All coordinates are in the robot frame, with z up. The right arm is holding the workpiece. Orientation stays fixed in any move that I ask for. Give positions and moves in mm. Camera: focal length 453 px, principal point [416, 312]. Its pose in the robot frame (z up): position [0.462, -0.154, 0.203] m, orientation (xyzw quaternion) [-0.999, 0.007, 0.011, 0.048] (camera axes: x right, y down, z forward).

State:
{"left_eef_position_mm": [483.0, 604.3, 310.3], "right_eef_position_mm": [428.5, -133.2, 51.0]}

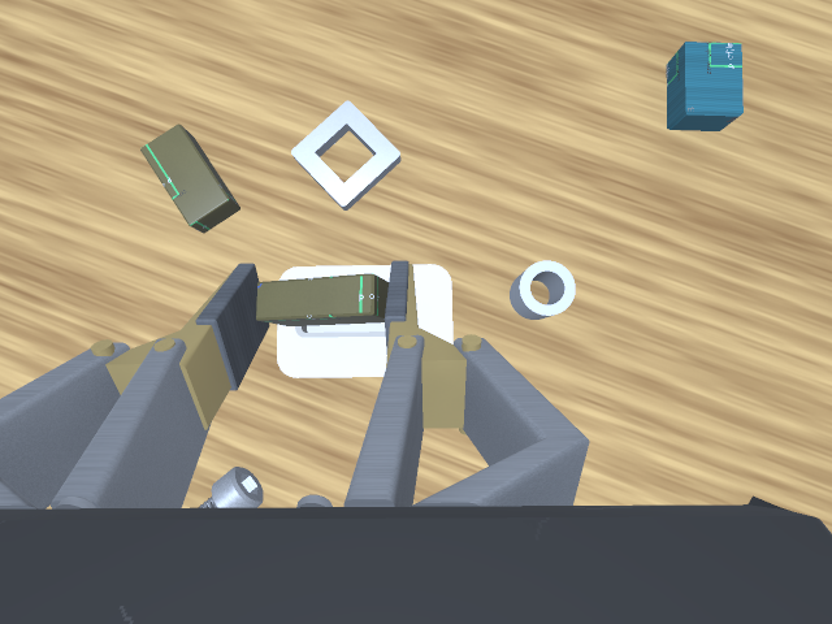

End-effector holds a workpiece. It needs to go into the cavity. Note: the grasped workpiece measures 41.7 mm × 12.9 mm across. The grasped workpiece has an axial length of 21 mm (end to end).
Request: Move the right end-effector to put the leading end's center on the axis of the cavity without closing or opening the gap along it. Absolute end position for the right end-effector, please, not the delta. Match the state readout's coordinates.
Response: [430.7, -133.5, 51.0]
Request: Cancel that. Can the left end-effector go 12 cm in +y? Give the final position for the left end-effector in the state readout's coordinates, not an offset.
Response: [483.0, 724.3, 310.3]
